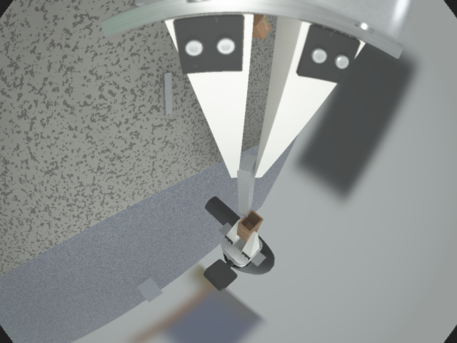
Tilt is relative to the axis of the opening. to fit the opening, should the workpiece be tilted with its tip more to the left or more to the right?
left
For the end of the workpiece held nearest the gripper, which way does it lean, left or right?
left
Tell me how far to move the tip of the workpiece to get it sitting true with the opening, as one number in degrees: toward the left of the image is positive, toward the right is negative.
3°
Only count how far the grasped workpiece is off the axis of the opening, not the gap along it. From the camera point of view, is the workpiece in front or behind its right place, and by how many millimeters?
Behind, 7.6 mm
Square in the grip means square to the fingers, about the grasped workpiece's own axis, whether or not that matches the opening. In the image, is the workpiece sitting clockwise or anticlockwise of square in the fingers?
clockwise
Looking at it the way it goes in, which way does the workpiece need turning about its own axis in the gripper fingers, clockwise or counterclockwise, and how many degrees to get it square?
24° counterclockwise
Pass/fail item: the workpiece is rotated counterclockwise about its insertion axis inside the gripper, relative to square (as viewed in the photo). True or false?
False
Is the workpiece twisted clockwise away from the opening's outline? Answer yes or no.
No
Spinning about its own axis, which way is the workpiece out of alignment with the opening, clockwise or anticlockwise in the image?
It's out anticlockwise.
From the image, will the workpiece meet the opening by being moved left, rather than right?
No
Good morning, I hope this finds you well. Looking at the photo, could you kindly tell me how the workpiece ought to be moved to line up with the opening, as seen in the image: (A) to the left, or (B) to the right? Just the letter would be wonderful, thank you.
B
